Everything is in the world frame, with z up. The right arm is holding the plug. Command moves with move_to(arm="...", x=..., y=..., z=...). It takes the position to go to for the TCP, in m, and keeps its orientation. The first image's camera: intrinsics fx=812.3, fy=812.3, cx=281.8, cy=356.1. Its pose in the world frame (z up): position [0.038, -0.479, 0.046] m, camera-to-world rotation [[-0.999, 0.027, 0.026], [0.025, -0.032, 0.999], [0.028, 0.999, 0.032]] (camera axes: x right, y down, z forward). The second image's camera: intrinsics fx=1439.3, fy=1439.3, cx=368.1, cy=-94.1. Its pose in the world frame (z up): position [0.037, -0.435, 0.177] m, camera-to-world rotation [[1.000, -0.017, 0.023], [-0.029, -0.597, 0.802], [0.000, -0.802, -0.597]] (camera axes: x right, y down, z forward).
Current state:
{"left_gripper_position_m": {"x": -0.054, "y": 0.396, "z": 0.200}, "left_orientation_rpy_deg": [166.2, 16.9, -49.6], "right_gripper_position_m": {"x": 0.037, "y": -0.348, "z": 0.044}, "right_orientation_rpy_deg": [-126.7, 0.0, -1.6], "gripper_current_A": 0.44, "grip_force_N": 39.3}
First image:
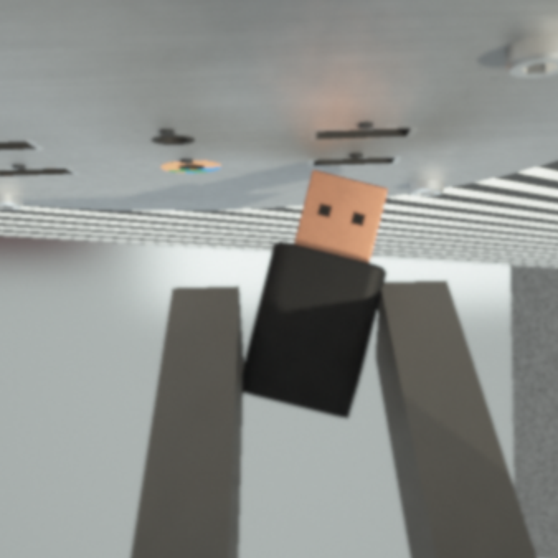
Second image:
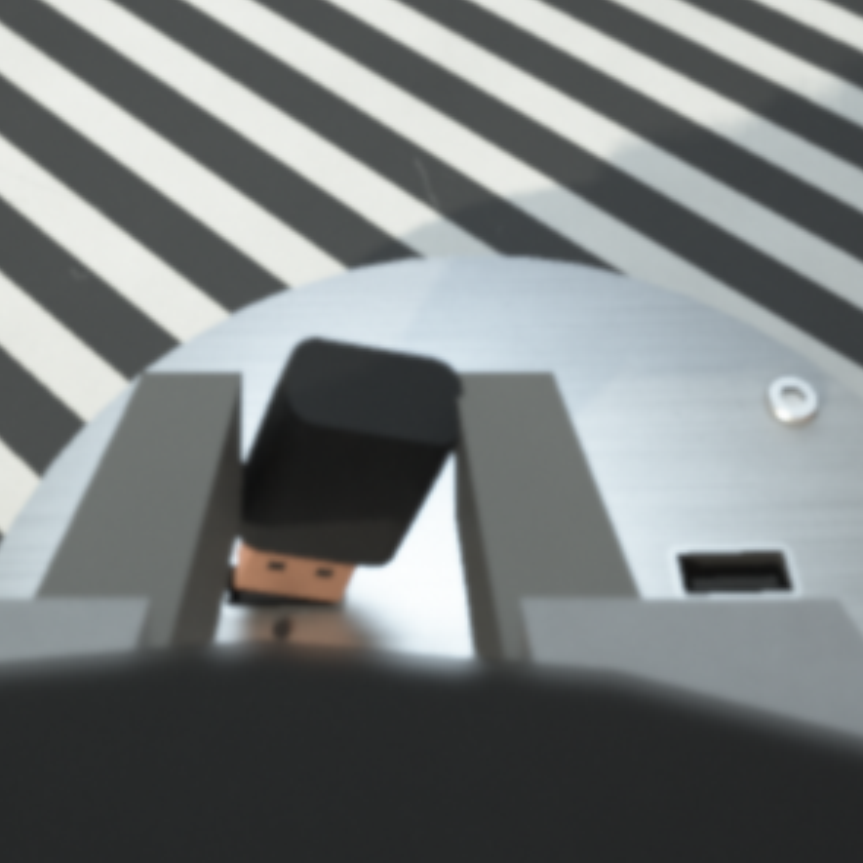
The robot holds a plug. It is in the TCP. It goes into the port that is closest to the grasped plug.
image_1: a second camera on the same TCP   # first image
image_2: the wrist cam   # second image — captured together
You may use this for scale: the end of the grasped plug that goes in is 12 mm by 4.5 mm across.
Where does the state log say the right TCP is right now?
{"x": 0.037, "y": -0.348, "z": 0.044}
